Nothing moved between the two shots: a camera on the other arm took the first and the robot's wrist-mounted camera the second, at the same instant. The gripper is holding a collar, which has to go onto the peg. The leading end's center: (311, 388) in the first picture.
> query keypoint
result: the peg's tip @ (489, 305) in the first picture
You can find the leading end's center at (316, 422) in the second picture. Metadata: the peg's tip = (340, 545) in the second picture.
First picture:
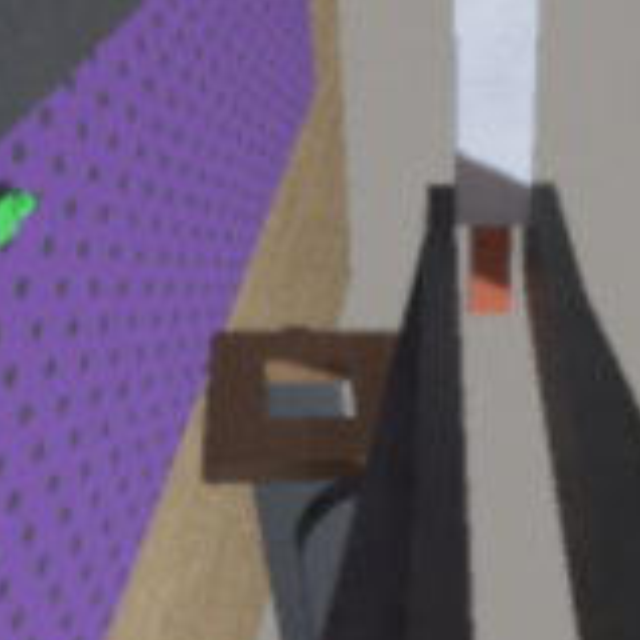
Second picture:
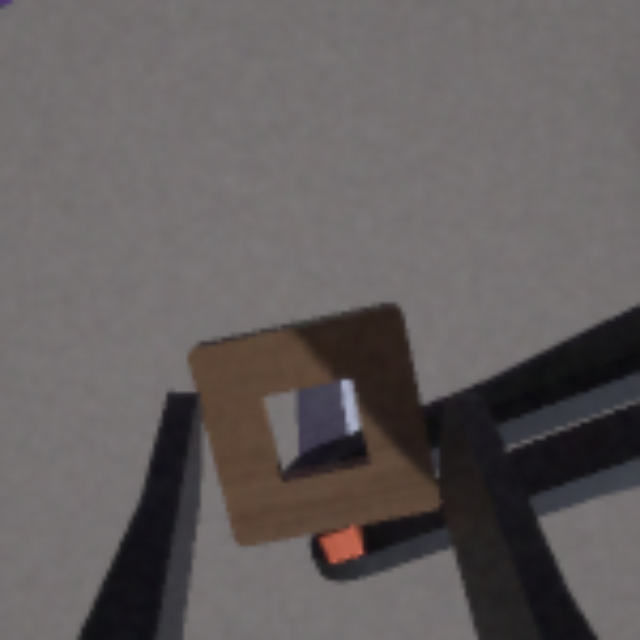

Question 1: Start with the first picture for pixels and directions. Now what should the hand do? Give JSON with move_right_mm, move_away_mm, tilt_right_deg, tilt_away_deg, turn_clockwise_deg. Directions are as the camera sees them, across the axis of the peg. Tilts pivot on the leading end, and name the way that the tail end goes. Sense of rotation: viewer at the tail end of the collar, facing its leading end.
{"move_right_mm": 29.9, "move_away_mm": 4.8, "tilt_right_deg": 7, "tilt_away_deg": 0, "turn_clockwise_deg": -9}

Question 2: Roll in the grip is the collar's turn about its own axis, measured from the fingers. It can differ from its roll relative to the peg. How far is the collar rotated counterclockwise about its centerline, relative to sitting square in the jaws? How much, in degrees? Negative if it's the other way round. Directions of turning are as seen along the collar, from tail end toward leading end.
+14
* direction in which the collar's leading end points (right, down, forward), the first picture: [0.12, -0.89, -0.44]
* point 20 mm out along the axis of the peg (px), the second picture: (347, 609)
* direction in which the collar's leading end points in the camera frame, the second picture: [0.03, -0.27, 0.96]
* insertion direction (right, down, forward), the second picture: [-0.01, -0.38, 0.93]
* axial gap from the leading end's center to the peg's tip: 11.8 mm
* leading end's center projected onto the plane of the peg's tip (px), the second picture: (314, 394)
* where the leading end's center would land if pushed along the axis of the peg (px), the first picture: (306, 329)
